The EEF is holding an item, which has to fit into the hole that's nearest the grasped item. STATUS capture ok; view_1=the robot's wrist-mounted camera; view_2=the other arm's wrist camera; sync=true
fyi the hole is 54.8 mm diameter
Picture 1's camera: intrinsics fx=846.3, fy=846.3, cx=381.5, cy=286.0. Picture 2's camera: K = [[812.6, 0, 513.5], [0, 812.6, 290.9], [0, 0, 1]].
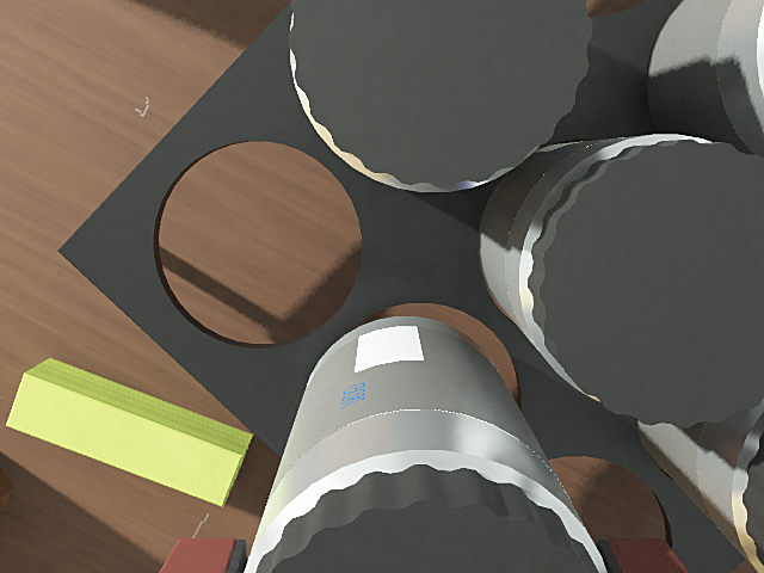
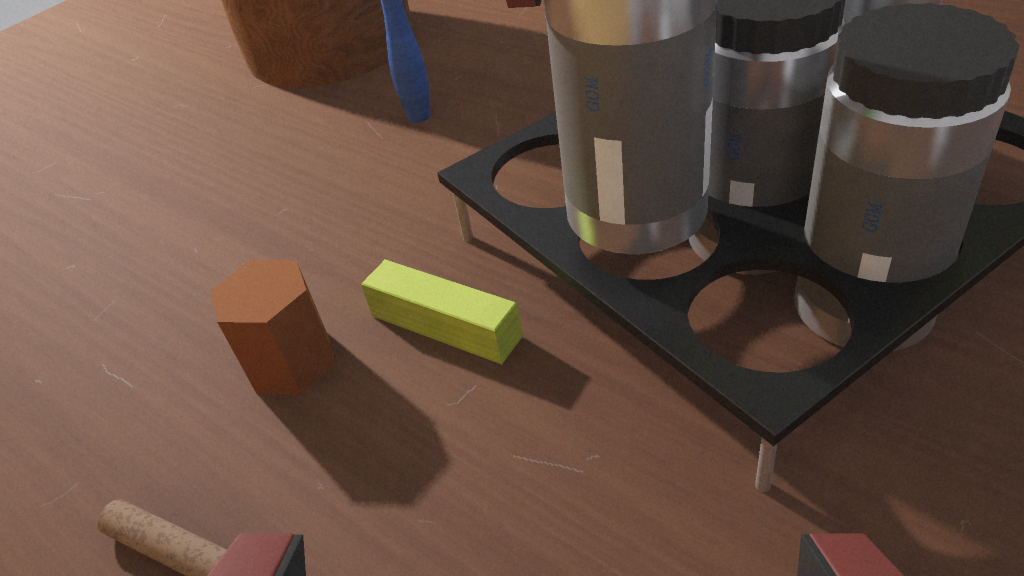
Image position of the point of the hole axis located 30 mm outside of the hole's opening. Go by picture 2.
[646, 168]
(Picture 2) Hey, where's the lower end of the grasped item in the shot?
[636, 211]
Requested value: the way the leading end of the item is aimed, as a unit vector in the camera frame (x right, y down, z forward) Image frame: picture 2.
[0.13, 0.72, 0.69]
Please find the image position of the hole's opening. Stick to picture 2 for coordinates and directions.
[647, 231]
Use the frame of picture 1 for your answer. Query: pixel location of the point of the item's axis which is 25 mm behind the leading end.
[408, 448]
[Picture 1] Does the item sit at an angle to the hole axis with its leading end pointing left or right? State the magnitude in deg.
0.0°
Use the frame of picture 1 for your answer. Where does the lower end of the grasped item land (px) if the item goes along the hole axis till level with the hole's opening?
[404, 404]
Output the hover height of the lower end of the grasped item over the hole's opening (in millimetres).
10.3
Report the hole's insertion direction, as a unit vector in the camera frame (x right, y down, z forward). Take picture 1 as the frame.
[0.00, -0.15, 0.99]
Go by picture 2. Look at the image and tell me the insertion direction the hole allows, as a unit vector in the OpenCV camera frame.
[0.13, 0.72, 0.69]
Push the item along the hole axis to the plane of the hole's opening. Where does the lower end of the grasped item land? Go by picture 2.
[637, 232]
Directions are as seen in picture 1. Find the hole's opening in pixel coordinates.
[419, 402]
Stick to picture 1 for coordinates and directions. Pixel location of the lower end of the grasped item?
[405, 416]
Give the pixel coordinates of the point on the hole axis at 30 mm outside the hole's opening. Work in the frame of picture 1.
[425, 438]
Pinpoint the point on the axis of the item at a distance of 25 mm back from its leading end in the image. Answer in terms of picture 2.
[634, 157]
